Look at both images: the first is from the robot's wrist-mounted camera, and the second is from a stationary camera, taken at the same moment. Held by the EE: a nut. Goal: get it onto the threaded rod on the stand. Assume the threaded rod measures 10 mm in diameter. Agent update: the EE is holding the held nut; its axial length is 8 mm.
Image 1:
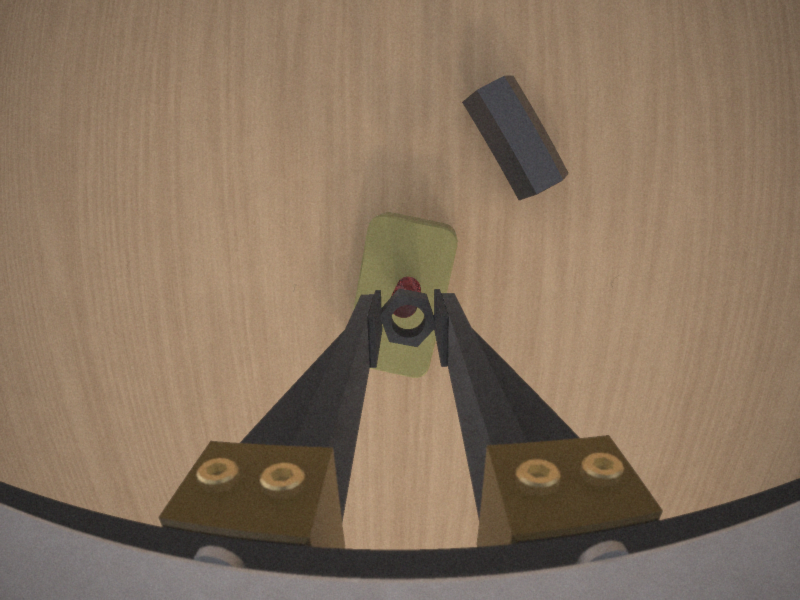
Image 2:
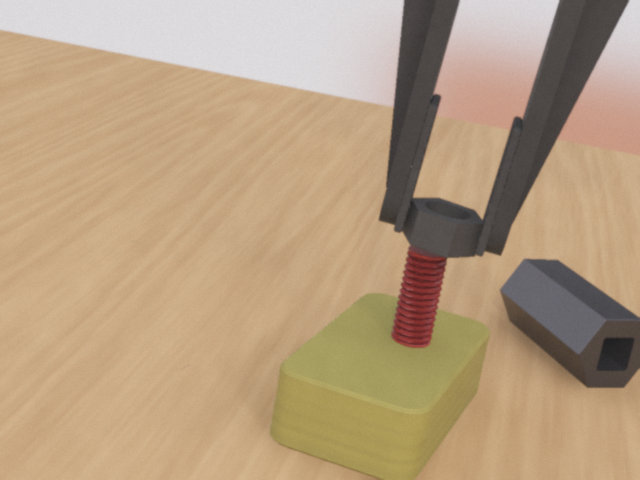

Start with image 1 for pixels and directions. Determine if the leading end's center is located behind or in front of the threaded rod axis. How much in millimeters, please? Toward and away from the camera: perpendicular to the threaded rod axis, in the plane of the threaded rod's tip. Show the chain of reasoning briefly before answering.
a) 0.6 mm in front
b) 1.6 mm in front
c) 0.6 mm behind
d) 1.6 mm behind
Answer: Image 1: leading end at [408, 313], threaded rod at [403, 304]
Image 2: leading end at [437, 244], threaded rod at [428, 250]
Let g be the gap along the axis, d the offset away from image 1's camera, and s the offset to the right in image 1
s ≈ 2.4 mm
In image 1 it looks 2.2 mm out along the axis: 0.29 g + 0.96 d - 0.03 s = 2.2
In image 2 it looks 1.8 mm out along the axis: 0.95 g - 0.29 d - 0.1 s = 1.8
Solving: g = 2.6 mm, d = 1.6 mm
=> d

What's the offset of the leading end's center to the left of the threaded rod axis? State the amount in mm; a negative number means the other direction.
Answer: -2.4

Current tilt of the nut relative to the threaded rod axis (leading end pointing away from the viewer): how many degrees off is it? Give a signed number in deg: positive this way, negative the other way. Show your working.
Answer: If it were straight, the nut would be seen about 18° from end-on
It's seen about 17° from end-on
Its tail end leans 18 - 17 = 1° toward the viewer, so its leading end points away from the viewer
=> 1

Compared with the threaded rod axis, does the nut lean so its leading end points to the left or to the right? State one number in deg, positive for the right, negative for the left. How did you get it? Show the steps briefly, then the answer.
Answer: Leading end at [408, 313]
10 mm back along its center line: [408, 322]
If it were straight, that would be at [405, 322]
The difference has a component of 2.6 px to the right
At about 3.21 px/mm, that's 2.6 / 3.21 = 0.8 mm
Its tail end leans asin(0.8 / 10) = 5° that way, so its leading end points to the left
=> -5
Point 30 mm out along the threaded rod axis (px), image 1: [392, 334]
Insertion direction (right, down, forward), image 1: [0.10, -0.26, 0.96]
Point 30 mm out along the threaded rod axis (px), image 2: [452, 126]
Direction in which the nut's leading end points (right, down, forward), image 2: [-0.24, 0.92, 0.32]
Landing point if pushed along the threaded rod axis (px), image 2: [435, 254]
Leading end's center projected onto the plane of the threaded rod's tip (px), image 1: [408, 311]
